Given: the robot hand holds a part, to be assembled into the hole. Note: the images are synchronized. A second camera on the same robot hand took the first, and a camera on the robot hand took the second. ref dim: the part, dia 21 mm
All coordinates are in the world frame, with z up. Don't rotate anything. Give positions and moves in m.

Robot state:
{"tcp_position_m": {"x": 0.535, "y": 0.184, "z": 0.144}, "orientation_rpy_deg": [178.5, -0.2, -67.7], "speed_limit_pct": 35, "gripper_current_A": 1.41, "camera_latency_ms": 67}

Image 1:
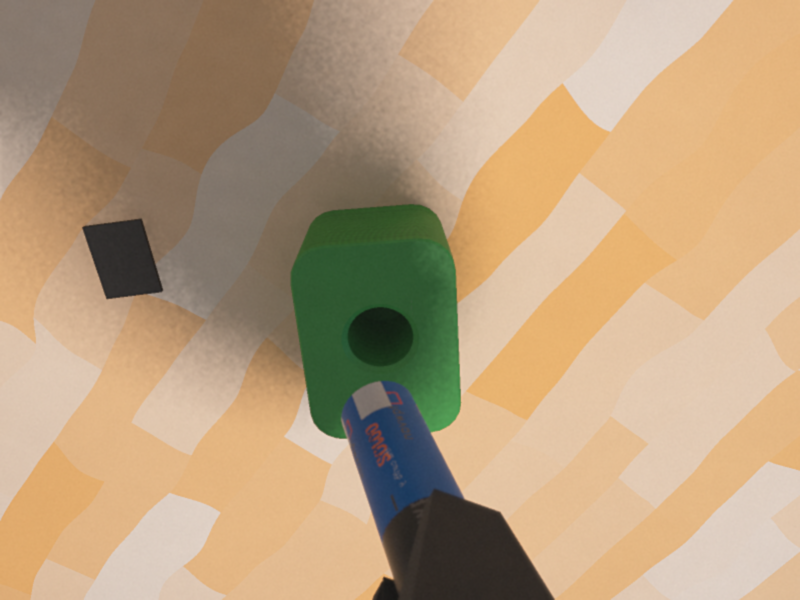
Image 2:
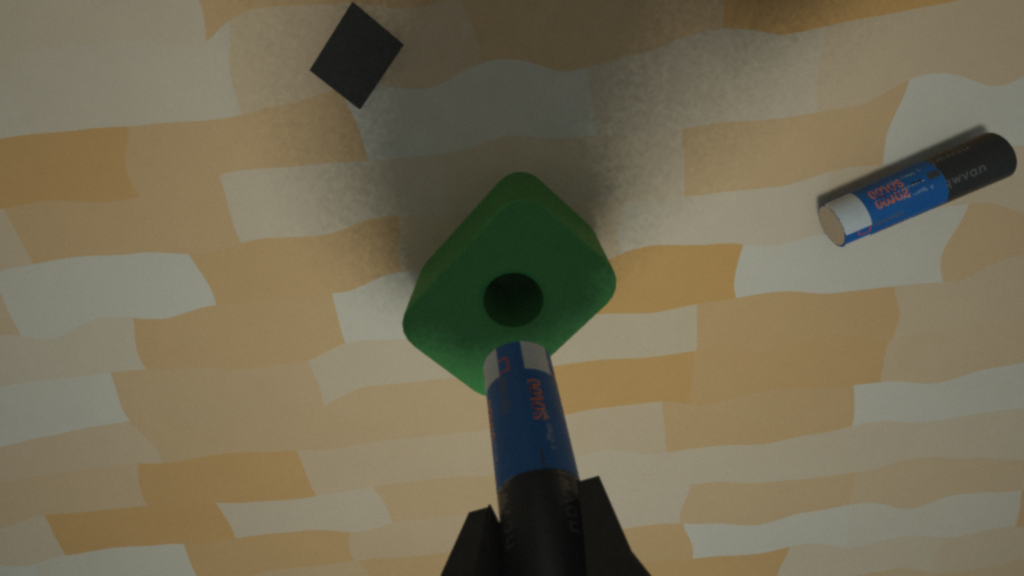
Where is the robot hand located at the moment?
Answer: {"x": 0.535, "y": 0.184, "z": 0.144}
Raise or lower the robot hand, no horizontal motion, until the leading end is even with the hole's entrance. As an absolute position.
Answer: {"x": 0.535, "y": 0.184, "z": 0.096}
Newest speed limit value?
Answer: 35%
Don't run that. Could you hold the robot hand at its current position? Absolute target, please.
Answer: {"x": 0.535, "y": 0.184, "z": 0.144}
